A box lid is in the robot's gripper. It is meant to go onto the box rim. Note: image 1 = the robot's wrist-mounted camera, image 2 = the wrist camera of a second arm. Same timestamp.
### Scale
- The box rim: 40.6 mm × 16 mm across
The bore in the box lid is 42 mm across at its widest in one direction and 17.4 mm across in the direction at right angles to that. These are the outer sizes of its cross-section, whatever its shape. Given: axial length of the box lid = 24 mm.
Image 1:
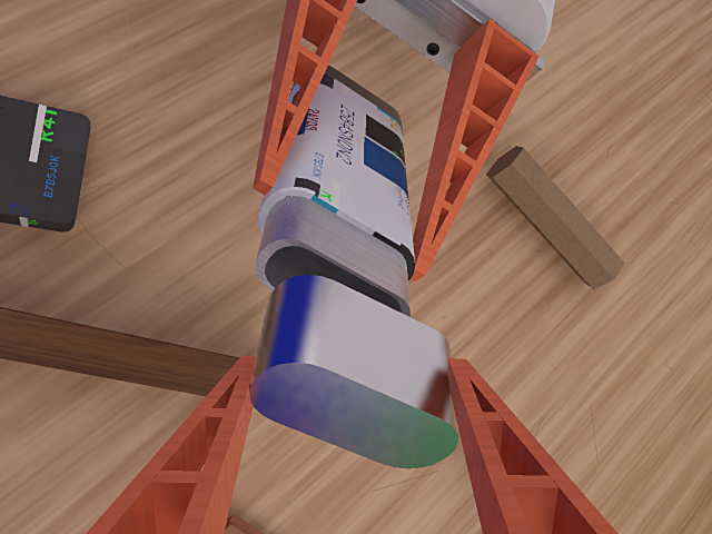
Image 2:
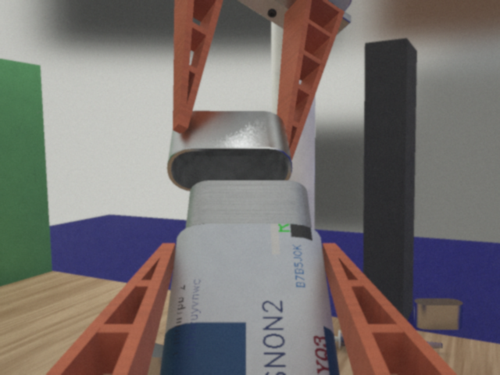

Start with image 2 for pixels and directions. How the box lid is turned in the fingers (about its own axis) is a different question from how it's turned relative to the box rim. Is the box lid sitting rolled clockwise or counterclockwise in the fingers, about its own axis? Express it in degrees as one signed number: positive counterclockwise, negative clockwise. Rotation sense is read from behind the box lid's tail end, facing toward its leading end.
-31.4

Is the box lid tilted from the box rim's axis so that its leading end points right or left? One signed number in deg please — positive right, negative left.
+2.1

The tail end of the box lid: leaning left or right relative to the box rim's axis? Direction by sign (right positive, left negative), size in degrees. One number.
-2.1

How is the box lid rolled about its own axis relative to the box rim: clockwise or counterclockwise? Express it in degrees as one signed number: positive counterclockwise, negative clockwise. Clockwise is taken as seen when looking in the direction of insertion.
+1.7

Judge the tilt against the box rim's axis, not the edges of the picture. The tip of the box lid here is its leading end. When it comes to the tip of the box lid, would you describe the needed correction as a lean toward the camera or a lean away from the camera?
Away

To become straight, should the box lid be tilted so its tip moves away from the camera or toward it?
It should be tilted so its tip moves away from the camera.

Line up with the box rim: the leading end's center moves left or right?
right

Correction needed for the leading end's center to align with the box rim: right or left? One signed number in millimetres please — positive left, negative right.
-6.6

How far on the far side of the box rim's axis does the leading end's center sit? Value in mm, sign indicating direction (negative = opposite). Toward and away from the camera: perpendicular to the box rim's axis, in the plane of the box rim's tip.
-1.6
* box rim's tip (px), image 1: (334, 292)
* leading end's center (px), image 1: (360, 330)
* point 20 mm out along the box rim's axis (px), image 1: (330, 350)
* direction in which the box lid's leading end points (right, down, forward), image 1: [0.05, -0.66, 0.75]
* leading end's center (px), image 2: (230, 170)
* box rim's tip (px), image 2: (248, 196)
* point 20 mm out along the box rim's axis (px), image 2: (248, 157)
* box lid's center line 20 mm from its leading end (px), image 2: (229, 138)
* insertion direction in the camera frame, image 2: [0.00, 0.72, -0.69]
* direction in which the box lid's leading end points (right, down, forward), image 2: [0.04, 0.65, -0.76]
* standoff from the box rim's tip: 11.0 mm
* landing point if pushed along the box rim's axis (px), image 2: (229, 193)
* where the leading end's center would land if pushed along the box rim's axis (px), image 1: (361, 300)
